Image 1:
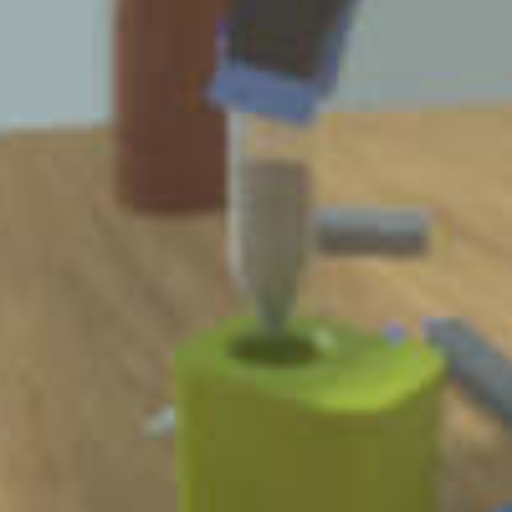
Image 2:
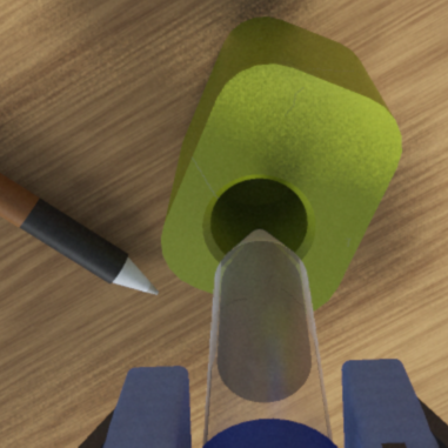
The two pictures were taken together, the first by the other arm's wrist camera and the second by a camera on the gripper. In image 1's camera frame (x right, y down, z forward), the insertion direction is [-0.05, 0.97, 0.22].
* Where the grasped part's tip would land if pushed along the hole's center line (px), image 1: (272, 344)
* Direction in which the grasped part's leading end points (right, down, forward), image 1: [-0.05, 0.97, 0.22]
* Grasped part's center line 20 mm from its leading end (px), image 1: (272, 249)
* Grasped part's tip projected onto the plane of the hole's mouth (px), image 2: (259, 233)
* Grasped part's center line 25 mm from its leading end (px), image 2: (262, 311)
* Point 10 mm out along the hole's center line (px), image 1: (279, 303)
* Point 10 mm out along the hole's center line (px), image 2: (260, 251)
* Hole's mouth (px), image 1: (279, 345)
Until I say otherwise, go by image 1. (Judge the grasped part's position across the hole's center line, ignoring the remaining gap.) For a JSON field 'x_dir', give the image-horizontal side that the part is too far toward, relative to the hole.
left
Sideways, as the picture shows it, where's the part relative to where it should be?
Too far left
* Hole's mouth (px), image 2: (259, 227)
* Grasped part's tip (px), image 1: (272, 334)
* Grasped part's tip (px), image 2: (259, 239)
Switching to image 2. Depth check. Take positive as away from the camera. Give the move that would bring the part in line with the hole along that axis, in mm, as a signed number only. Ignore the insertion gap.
-2
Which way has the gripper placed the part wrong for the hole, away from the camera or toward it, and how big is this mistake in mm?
Away from the camera, 2 mm.
